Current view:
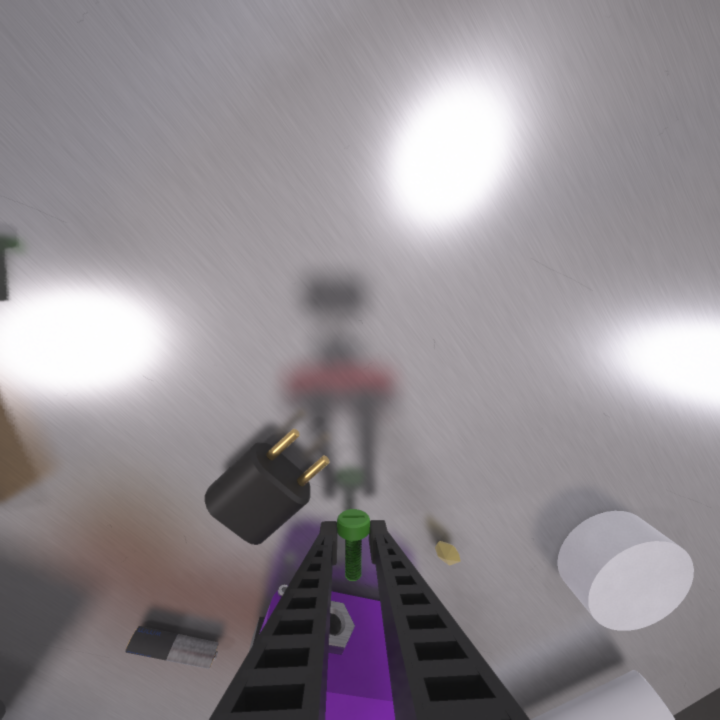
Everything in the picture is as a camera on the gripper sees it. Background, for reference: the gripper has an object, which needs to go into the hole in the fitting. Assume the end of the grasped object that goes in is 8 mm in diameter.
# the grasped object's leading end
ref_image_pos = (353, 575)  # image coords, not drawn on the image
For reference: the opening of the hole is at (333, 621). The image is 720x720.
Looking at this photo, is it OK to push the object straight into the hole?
No. Tilt the object's tail end 21.2° right and 3.8° closer to the camera, pivoting on its leading end. Shift the object 0.8 mm closer to the camera. Then guide it straight in.
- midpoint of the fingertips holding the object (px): (353, 531)
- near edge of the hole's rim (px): (329, 630)
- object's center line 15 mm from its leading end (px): (353, 543)
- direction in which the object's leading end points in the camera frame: [-0.01, 1.00, 0.02]
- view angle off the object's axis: 52.4°
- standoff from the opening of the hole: 27.6 mm
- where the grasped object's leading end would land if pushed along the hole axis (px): (334, 619)
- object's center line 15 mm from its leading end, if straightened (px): (363, 549)
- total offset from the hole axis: 0.8 mm
